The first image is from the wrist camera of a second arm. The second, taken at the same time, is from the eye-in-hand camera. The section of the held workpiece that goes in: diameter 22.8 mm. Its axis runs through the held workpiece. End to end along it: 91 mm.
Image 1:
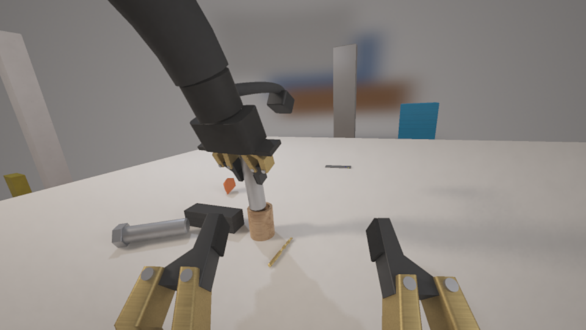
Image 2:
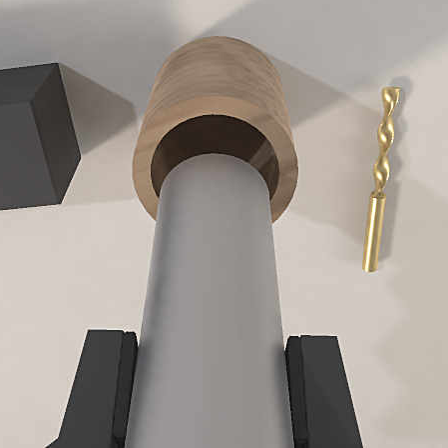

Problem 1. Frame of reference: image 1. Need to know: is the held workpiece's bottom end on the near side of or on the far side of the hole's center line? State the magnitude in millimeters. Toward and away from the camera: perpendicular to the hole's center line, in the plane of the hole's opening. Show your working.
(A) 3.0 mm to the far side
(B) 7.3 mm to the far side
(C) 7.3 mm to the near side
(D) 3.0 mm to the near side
Image 1: tip at [258, 207], hole at [259, 207]
Image 2: tip at [214, 194], hole at [214, 174]
Let g be the gap along the axis, d the offset away from image 1's camera, and s the offset to the right in image 1
s ≈ -2.3 mm
In image 1 it looks 0.6 mm out along the axis: 0.9 g + 0.44 d = 0.6
In image 2 it looks 4.3 mm out along the axis: 0.46 g - 0.68 d - 0.57 s = 4.3
Solving: g = 2.1 mm, d = -3.0 mm
Answer: D

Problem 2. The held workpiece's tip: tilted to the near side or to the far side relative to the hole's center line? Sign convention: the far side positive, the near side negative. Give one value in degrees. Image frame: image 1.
+5
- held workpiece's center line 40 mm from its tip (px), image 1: [253, 180]
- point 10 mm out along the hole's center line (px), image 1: [259, 200]
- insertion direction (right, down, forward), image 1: [0.06, 0.96, 0.27]
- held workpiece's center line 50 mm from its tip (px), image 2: [210, 389]
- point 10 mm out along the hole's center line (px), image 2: [213, 197]
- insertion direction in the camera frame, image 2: [0.05, -0.47, 0.88]
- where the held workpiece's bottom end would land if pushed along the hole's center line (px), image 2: [214, 190]
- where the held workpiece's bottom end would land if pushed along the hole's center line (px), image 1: [258, 208]
